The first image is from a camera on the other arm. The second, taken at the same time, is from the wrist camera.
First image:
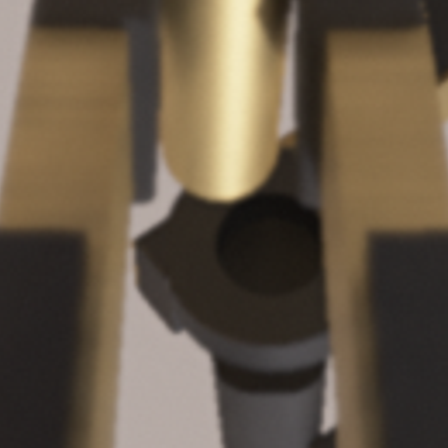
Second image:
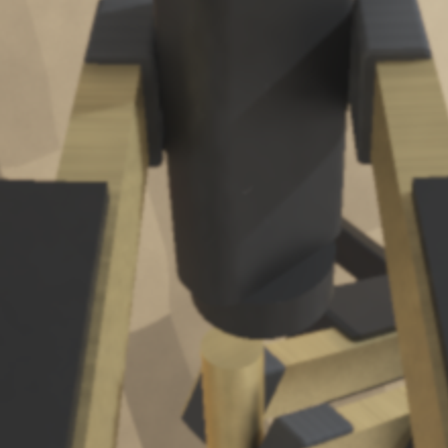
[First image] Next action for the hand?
Swing the held cover's back end 3° left and 3° closer to the camera, pivoting on its leading end. Shift the held cover 5.8 mm left and 1.3 mm farther from the camera. Then push it straight on.
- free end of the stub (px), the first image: x=218, y=146
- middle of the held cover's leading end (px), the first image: x=271, y=243
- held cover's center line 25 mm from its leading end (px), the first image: x=272, y=319
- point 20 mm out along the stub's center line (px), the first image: x=214, y=233
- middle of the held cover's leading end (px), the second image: x=261, y=285
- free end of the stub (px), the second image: x=232, y=345
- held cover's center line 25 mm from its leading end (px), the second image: x=259, y=172
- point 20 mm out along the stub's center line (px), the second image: x=229, y=264
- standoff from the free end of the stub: 18.5 mm
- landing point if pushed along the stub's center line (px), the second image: x=261, y=360
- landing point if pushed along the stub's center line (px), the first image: x=281, y=164

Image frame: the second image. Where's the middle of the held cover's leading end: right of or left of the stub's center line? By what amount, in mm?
4.9 mm right

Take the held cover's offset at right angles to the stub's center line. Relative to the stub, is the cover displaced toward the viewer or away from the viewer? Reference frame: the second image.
Toward the viewer

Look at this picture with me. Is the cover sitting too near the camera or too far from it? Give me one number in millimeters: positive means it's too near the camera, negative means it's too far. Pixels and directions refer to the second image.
+3.5 mm
